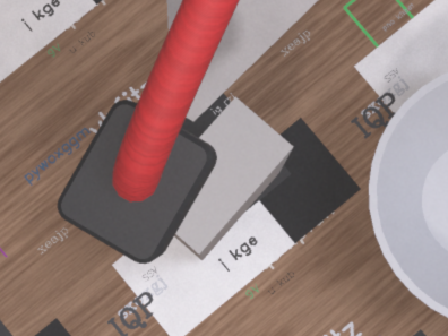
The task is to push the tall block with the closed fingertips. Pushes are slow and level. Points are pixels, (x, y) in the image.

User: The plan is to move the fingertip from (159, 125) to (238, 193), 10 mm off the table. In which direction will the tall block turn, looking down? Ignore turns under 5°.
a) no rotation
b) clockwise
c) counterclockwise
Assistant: b
